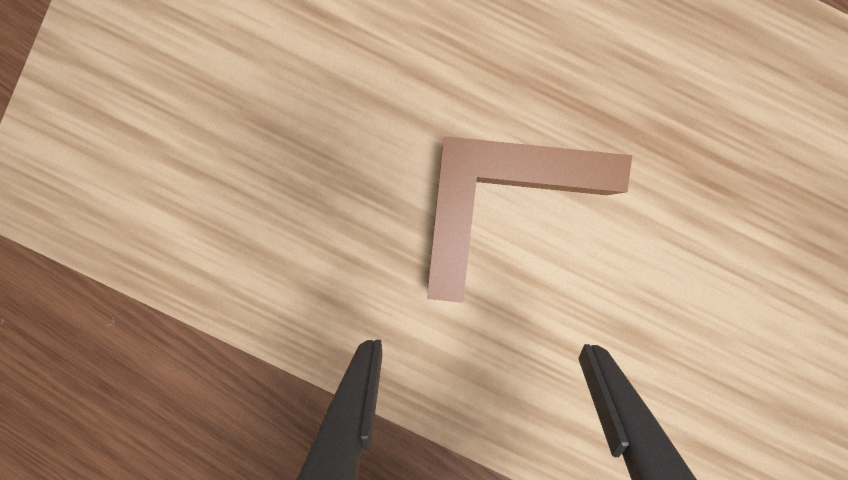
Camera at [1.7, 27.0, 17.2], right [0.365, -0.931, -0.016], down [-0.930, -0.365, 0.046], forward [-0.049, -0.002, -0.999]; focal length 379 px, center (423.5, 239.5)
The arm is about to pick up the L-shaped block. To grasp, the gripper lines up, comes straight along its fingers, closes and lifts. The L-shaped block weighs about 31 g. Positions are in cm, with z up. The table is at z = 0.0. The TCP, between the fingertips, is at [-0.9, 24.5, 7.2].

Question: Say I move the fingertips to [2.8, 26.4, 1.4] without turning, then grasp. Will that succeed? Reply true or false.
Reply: true

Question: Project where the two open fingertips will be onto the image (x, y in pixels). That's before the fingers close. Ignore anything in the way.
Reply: [388, 201] and [516, 203]

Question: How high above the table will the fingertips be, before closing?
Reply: 1.4 cm
